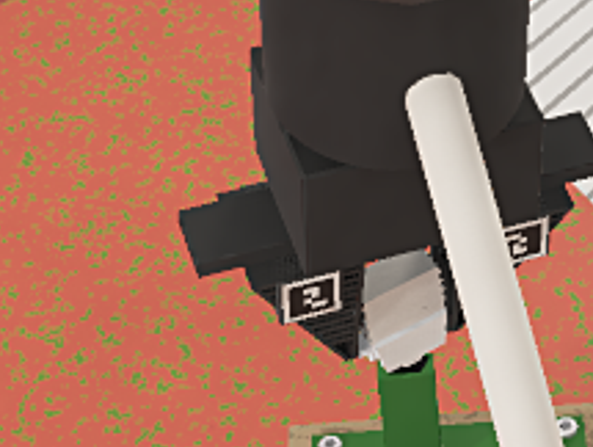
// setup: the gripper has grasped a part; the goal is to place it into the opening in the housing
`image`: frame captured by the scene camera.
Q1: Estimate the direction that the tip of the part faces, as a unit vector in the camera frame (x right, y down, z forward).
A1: [0.10, 0.68, 0.73]
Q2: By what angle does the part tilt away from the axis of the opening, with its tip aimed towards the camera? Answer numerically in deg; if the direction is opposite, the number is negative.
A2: -6
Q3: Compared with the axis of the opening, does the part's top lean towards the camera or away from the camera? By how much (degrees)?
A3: Towards, 6°
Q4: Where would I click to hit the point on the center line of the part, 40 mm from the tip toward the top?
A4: (391,274)
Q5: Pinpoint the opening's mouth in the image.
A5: (405,365)
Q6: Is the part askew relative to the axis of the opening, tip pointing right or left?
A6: Right
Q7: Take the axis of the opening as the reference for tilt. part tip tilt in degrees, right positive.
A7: 4
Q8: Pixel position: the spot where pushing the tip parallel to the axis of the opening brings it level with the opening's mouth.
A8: (410,360)
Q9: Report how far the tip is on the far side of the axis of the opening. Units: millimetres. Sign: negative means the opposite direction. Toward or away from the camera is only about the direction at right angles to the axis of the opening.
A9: 1.4
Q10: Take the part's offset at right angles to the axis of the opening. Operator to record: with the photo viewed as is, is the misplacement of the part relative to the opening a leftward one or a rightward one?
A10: Rightward
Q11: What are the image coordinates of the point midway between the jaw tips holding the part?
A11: (395,327)
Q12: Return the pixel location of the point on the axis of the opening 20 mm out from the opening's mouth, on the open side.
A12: (400,316)
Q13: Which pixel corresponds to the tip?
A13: (410,359)
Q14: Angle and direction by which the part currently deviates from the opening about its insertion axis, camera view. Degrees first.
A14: 25° counterclockwise
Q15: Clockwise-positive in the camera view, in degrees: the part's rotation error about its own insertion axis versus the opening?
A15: -25°
